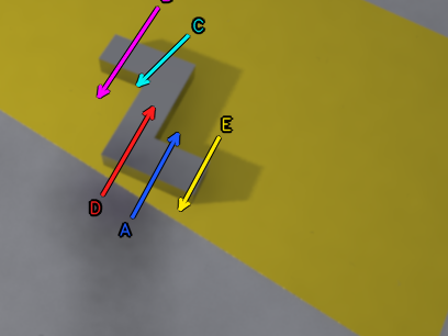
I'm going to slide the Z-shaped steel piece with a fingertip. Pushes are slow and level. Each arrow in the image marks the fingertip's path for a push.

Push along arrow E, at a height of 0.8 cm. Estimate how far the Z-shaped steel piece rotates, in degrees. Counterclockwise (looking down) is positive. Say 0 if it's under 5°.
-27
